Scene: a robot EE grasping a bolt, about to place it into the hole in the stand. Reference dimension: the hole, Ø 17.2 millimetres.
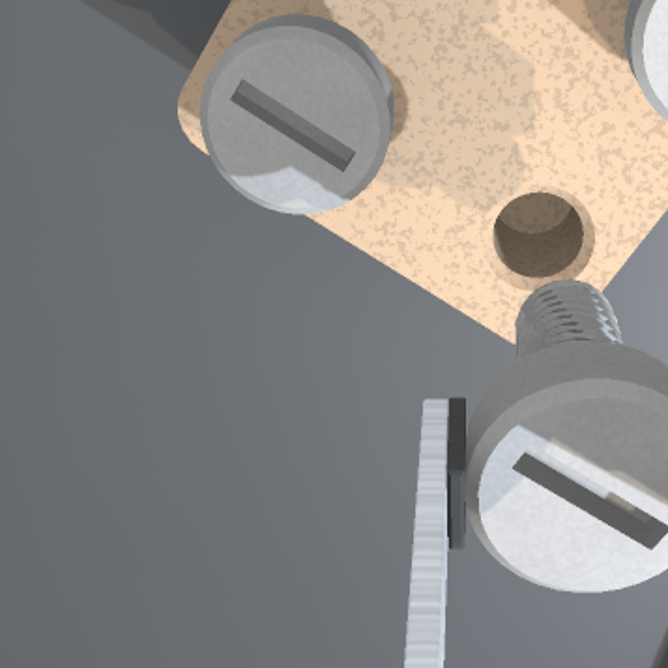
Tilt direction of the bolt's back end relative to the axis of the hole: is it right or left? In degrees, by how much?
0 degrees
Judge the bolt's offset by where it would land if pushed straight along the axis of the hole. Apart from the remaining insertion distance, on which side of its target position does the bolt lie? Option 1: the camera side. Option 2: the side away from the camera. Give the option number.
1
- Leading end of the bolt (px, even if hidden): [565, 324]
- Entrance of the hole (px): [538, 239]
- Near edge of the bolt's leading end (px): [559, 281]
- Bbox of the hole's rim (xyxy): [492, 195, 584, 281]
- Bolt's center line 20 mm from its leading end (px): [574, 384]
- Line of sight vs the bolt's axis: 25 degrees
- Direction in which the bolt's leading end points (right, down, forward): [0.00, -0.47, 0.88]
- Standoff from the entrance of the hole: 40 mm
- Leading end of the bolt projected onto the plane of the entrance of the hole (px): [551, 234]
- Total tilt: 0 degrees
